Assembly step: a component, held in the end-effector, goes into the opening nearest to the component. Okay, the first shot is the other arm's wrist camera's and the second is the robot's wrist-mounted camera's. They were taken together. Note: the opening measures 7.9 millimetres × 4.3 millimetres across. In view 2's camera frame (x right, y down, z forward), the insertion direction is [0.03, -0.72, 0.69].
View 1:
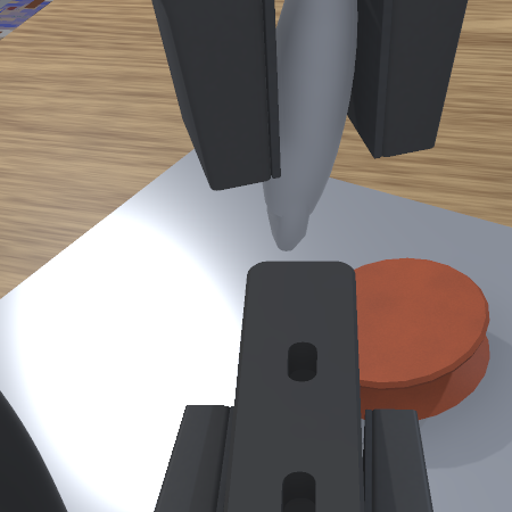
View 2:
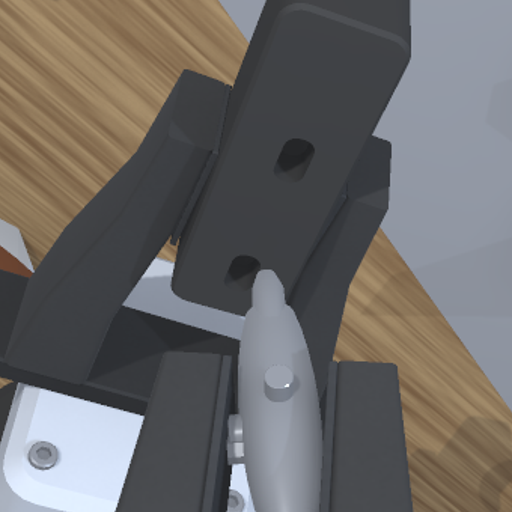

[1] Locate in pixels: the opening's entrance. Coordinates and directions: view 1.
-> (302, 361)
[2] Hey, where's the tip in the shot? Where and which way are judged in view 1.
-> (283, 240)
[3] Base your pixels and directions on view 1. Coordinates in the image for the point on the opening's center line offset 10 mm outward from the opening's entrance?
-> (300, 310)
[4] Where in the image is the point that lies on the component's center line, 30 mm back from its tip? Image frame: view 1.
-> (320, 11)
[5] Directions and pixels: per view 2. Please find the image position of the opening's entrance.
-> (294, 160)
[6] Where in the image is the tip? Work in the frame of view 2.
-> (266, 280)
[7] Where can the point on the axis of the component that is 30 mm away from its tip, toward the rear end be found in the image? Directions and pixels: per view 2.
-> (287, 498)
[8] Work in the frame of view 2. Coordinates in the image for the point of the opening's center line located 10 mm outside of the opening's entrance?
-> (289, 210)
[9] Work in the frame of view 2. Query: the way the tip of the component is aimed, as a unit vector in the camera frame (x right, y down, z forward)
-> [-0.12, -0.77, 0.63]
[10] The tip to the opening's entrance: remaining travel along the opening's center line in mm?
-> 22.7 mm
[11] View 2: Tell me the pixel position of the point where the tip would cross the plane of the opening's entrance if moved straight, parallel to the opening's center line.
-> (279, 160)
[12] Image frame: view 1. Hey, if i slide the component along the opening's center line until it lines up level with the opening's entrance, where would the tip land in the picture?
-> (289, 364)
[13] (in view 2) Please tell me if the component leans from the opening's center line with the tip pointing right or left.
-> Left
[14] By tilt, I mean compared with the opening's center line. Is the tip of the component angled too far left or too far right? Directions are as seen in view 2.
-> Too far left
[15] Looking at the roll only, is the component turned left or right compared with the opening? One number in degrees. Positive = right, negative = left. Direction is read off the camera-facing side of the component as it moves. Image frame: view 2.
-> -19
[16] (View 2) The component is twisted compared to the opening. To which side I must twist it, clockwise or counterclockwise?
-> Clockwise
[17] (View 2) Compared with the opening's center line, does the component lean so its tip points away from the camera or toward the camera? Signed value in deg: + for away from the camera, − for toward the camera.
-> -3
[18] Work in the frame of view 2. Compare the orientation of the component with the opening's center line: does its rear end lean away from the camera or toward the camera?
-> Away
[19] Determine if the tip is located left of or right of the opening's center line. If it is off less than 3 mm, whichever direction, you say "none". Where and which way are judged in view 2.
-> none
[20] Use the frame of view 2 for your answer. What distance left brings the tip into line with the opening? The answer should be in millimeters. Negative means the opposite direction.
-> -1.9
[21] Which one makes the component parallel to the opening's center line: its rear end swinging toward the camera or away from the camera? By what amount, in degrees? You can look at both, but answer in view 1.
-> Away, 1°
